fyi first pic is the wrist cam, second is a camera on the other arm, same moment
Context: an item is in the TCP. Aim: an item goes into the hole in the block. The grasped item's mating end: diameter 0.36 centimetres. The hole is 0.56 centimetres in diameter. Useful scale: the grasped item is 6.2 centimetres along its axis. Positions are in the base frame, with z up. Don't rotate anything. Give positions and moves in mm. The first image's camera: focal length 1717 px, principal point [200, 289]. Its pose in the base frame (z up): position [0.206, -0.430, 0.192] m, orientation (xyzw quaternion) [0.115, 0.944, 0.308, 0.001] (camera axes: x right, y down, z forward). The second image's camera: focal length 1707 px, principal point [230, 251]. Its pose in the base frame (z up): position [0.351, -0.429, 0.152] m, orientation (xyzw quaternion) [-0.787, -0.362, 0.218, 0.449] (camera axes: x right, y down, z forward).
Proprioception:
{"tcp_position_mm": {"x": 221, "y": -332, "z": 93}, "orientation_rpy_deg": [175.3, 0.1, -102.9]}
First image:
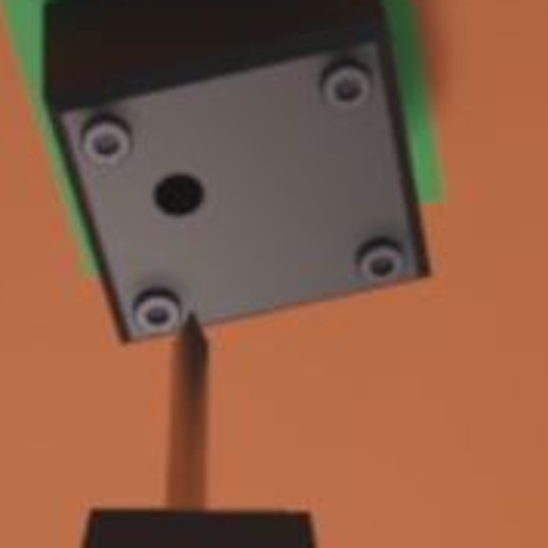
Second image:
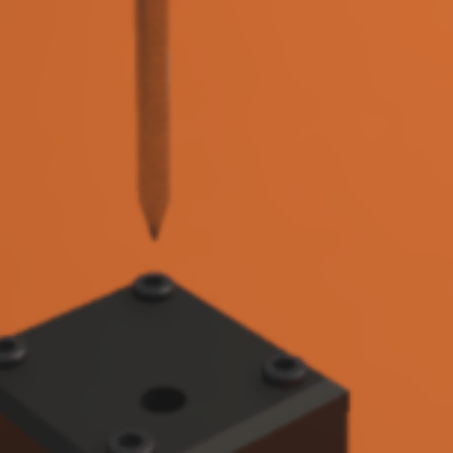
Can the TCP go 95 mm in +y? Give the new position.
{"x": 221, "y": -237, "z": 93}
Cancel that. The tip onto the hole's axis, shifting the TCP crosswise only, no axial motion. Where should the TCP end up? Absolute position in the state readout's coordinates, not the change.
{"x": 221, "y": -332, "z": 93}
